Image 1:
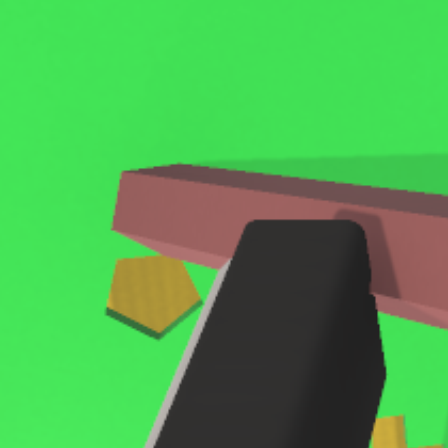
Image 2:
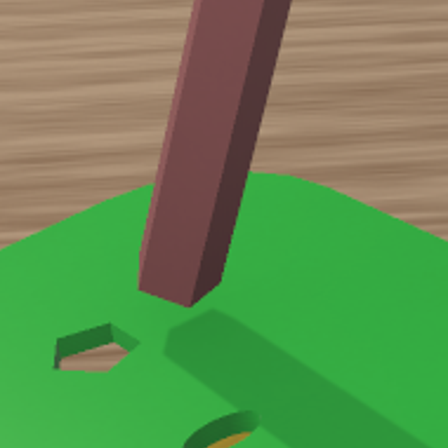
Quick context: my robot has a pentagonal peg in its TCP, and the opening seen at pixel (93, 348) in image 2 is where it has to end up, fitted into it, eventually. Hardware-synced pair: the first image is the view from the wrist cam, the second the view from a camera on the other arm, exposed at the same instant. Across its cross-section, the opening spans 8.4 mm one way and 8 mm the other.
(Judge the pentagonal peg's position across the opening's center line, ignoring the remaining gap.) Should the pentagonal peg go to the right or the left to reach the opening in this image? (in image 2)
The left

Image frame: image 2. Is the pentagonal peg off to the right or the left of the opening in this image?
The right

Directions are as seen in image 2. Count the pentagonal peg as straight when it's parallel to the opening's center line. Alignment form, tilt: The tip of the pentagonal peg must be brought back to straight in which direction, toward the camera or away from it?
The tip must be brought back 14.1° toward the camera.

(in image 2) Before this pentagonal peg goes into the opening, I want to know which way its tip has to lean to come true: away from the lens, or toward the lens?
Toward the lens

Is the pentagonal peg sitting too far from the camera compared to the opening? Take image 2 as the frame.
Yes

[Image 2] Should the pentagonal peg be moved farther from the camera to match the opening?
No

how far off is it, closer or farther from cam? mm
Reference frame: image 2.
farther, 3 mm

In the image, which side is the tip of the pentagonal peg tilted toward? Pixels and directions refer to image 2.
Left

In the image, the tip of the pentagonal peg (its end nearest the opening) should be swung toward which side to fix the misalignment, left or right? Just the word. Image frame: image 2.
right
